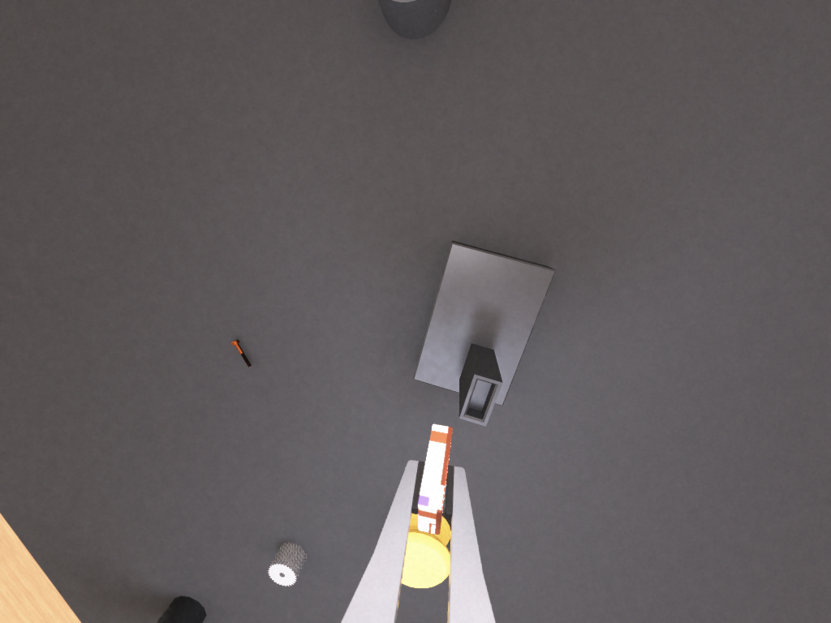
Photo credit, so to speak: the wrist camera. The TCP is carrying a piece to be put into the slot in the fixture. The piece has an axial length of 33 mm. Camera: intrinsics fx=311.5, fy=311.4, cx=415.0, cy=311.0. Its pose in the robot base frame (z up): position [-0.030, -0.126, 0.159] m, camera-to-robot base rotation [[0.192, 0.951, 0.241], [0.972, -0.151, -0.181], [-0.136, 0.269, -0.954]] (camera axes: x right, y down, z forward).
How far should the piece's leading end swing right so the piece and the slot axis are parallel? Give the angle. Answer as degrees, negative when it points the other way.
-5

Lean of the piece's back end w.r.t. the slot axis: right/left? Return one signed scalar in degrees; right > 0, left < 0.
-5

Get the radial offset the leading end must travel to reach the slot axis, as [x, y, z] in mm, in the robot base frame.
[3.2, 18.4, 0.0]

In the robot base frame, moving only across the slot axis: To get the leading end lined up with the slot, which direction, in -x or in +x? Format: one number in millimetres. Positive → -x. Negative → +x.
-3.2

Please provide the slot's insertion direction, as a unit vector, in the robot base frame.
[0.00, 0.00, -1.00]

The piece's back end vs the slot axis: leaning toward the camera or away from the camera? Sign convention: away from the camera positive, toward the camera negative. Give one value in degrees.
20

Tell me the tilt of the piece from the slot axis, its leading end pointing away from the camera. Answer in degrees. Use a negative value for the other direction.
-20

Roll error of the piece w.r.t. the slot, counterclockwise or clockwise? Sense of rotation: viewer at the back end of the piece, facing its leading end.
counterclockwise

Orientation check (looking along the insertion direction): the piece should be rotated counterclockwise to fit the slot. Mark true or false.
False

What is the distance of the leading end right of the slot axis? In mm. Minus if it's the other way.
-18.7

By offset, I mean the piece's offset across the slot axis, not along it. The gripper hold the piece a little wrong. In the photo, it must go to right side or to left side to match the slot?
Right side

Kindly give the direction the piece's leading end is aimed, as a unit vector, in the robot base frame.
[-0.33, 0.14, -0.93]
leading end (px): [441, 438]
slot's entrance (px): [480, 401]
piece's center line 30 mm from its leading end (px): [430, 512]
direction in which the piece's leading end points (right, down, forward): [0.20, -0.58, 0.79]
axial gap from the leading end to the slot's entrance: 32.5 mm
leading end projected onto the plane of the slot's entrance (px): [445, 399]
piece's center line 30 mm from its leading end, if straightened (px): [436, 495]
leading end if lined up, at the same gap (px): [485, 441]
